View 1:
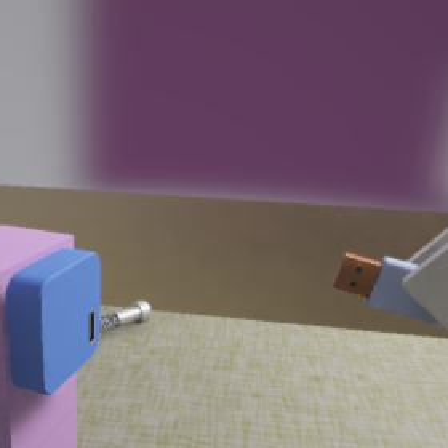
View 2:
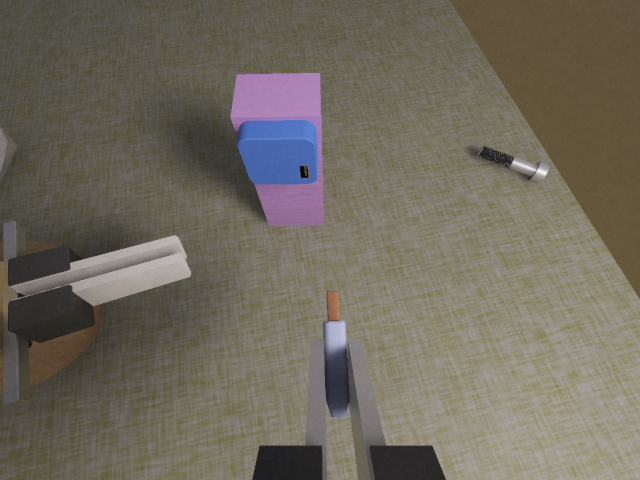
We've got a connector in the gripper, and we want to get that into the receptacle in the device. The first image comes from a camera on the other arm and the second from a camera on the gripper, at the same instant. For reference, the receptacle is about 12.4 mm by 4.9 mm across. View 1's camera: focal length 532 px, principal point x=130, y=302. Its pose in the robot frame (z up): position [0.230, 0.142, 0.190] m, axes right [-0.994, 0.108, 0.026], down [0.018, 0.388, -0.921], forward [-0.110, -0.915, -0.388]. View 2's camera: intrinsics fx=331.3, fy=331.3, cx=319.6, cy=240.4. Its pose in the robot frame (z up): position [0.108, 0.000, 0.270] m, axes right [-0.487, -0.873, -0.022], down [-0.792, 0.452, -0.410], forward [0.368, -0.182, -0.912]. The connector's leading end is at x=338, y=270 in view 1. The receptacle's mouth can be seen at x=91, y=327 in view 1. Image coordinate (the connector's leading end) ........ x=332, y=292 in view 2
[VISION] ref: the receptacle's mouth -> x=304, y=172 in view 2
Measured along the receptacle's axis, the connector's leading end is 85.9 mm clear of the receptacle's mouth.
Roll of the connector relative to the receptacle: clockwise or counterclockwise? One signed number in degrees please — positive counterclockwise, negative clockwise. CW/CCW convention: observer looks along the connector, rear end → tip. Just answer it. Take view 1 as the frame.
-1.3
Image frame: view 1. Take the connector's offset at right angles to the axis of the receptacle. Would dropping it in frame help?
Yes
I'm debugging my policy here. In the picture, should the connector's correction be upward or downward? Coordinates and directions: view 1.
Downward
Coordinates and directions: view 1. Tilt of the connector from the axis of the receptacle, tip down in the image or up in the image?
Up
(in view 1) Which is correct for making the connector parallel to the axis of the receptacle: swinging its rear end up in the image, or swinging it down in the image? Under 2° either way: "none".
Up
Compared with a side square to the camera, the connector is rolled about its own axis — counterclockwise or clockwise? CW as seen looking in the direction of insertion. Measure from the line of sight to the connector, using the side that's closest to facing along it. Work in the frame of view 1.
Counterclockwise
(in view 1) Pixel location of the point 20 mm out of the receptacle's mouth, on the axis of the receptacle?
x=138, y=337
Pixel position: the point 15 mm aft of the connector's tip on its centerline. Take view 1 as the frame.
x=384, y=283
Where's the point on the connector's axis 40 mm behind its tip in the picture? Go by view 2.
x=336, y=394
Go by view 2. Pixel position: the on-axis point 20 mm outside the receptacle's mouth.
x=303, y=199
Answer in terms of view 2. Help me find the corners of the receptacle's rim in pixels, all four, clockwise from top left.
x=299, y=166, x=307, y=166, x=308, y=178, x=300, y=178
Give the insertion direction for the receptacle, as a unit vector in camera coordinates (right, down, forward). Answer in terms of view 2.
[0.00, -0.91, 0.41]
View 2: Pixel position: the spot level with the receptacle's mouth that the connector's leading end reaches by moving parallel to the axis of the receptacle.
x=329, y=135
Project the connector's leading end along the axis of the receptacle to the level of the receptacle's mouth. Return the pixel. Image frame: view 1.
x=109, y=236
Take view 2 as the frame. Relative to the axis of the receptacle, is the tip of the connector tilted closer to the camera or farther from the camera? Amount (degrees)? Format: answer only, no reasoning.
Closer, 9.4°
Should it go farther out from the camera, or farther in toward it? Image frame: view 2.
Farther out from the camera, 33 mm.
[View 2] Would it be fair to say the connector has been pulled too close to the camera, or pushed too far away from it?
pulled
